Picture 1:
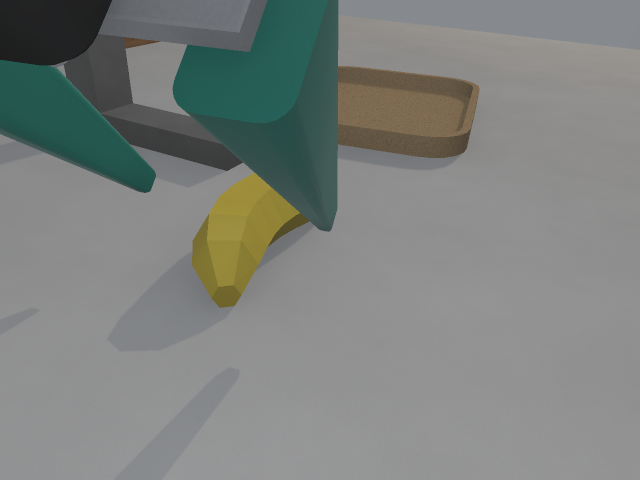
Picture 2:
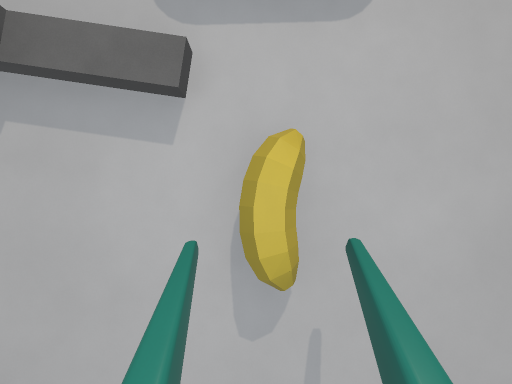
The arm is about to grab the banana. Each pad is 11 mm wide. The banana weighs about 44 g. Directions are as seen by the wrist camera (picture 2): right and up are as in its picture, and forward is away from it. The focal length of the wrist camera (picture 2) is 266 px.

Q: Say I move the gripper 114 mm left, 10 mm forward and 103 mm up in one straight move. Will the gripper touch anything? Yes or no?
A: Yes

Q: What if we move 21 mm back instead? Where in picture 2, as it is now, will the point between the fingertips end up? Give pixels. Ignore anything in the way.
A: (275, 254)

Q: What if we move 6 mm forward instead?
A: (271, 242)

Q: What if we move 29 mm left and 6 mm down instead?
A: (214, 257)

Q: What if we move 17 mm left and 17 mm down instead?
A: (237, 279)
